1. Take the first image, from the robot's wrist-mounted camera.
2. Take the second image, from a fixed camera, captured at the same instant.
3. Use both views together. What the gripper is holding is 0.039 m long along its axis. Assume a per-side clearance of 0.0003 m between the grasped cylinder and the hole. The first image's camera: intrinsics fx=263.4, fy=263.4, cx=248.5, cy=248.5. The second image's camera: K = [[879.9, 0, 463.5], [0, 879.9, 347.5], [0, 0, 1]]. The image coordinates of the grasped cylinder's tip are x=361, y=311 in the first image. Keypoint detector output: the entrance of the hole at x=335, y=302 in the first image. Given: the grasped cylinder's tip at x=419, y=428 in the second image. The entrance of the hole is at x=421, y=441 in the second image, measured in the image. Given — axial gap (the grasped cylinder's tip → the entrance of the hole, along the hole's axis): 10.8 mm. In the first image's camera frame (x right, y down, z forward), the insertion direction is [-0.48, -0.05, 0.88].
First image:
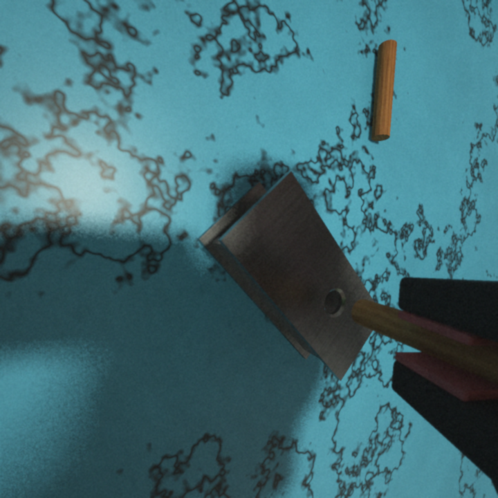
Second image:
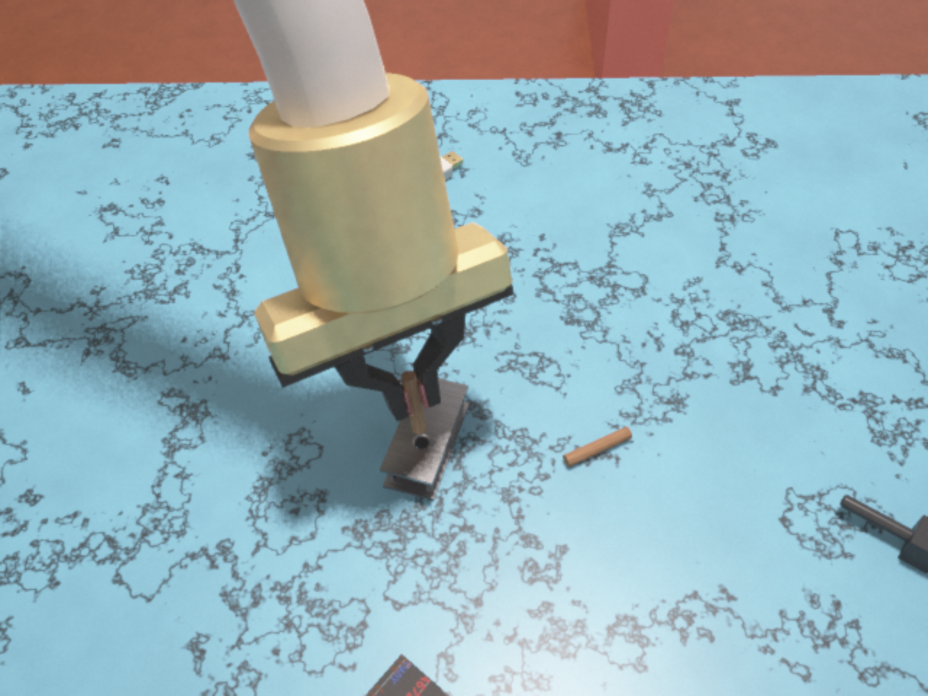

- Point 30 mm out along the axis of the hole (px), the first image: x=441, y=334
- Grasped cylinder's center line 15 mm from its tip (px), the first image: x=410, y=329
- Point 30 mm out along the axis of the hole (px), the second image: x=417, y=409
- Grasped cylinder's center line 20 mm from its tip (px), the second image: x=414, y=402
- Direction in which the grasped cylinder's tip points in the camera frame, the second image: [0.10, 0.72, 0.69]
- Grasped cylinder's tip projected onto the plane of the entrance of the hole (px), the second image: x=420, y=439
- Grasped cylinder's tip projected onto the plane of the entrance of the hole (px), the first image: x=332, y=302
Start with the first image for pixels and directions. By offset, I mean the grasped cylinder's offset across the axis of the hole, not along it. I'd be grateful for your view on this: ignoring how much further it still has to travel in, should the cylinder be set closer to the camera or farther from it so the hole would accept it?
farther
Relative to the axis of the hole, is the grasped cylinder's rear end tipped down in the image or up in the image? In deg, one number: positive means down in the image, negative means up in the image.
+3
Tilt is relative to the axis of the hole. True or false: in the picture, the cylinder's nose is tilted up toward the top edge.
True
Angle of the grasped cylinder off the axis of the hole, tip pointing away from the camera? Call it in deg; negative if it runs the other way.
+9
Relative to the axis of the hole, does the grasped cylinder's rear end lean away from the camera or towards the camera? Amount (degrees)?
Towards, 9°
